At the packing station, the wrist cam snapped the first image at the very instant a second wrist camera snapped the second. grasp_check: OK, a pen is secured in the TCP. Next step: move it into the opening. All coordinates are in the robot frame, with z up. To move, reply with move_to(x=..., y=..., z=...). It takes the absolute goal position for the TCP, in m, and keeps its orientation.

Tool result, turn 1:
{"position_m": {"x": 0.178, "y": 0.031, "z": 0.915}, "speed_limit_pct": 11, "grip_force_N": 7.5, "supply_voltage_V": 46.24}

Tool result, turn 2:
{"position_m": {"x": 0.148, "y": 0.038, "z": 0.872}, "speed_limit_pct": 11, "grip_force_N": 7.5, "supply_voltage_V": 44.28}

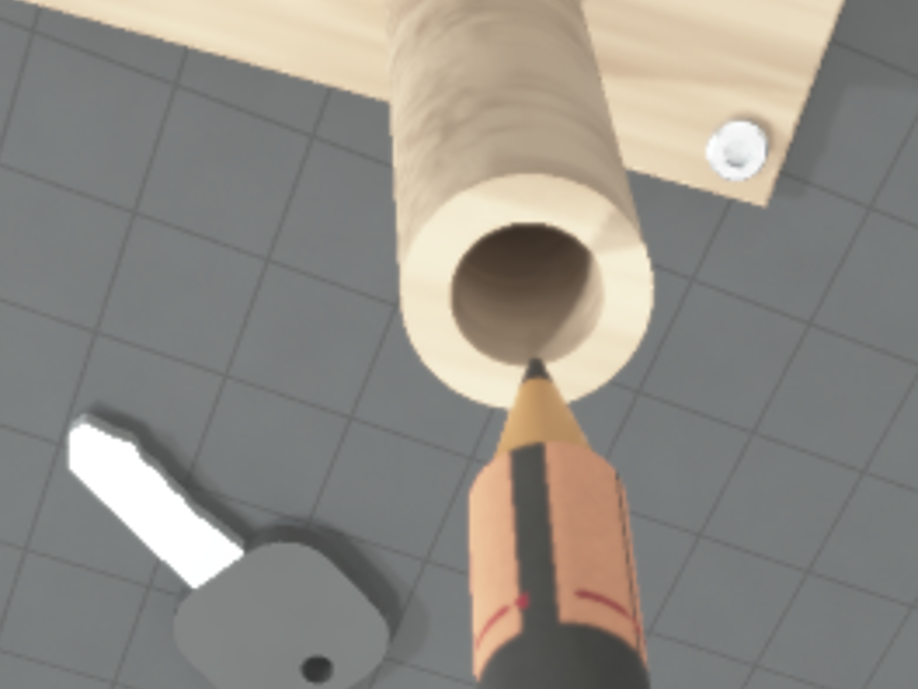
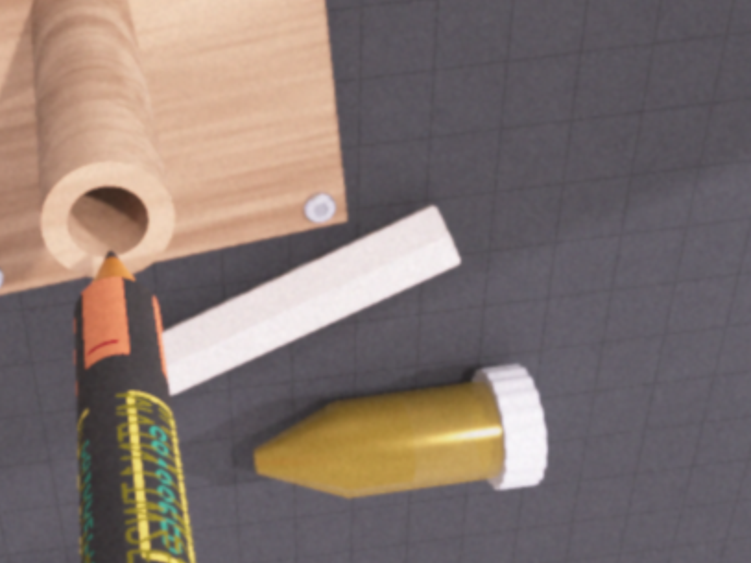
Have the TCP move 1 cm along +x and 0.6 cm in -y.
move_to(x=0.158, y=0.032, z=0.872)
